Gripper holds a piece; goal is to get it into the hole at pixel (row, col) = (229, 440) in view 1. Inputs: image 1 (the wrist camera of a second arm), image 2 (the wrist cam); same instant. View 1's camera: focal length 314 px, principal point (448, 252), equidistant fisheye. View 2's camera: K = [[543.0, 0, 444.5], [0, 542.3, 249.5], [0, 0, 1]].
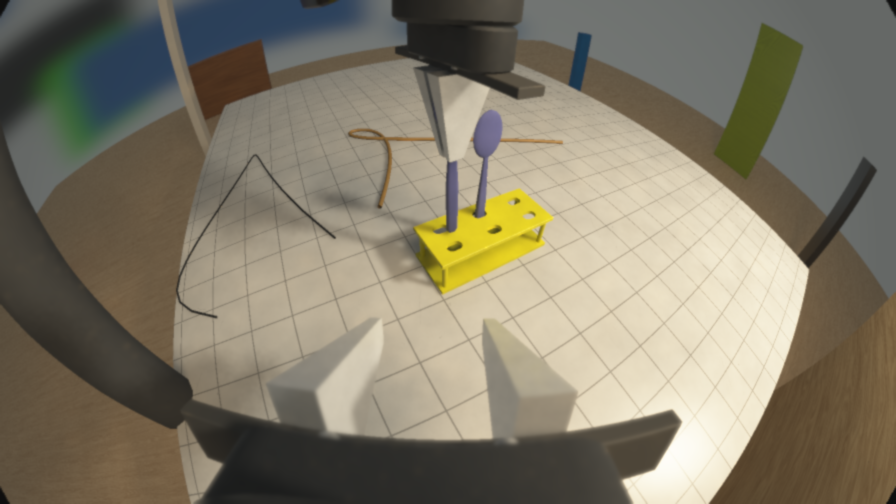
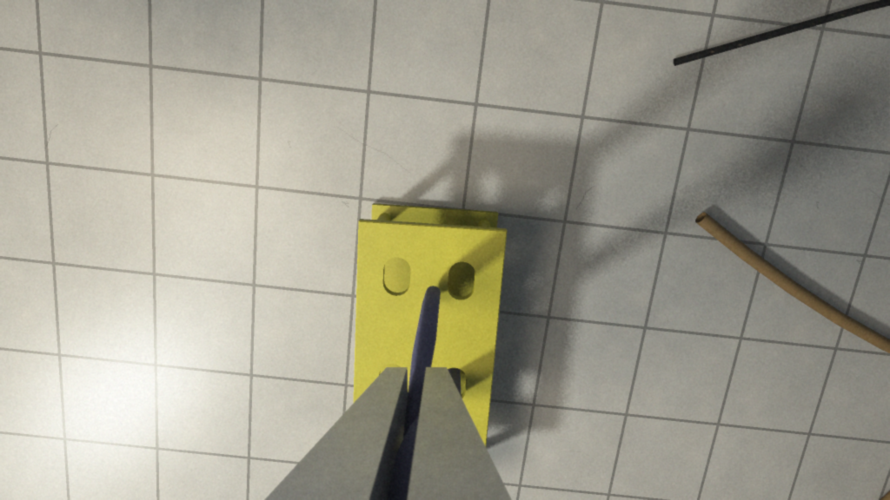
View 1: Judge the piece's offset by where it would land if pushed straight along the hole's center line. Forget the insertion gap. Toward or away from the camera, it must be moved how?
Away from the camera
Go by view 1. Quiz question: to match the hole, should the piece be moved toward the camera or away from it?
Away from it
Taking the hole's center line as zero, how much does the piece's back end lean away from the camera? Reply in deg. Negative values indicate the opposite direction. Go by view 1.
-2
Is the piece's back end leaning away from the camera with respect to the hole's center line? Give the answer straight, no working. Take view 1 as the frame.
No
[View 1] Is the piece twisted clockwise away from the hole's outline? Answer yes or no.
Yes
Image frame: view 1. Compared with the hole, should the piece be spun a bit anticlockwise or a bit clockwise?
anticlockwise
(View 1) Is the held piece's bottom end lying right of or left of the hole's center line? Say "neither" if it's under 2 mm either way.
Right
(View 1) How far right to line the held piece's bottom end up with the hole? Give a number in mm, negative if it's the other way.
-10
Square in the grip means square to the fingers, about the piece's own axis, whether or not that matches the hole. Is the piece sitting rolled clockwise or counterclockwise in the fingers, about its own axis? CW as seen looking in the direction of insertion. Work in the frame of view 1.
Clockwise
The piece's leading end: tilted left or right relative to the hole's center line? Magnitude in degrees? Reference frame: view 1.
1 degree right
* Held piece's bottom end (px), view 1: (451, 231)
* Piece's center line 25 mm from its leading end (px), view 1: (451, 209)
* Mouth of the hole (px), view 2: (461, 281)
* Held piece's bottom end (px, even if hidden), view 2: (431, 295)
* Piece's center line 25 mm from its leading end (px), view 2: (428, 318)
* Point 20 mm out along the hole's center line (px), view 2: (462, 299)
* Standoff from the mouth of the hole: 4 mm
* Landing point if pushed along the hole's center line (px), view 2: (432, 292)
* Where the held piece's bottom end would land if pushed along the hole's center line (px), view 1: (451, 234)
